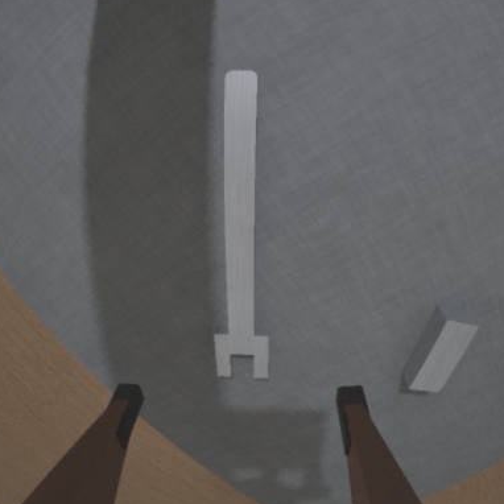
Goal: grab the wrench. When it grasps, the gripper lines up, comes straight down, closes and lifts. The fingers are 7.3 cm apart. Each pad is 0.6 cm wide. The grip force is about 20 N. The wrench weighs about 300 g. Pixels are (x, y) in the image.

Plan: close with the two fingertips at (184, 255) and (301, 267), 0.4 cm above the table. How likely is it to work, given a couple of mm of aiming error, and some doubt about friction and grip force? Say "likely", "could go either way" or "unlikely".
likely
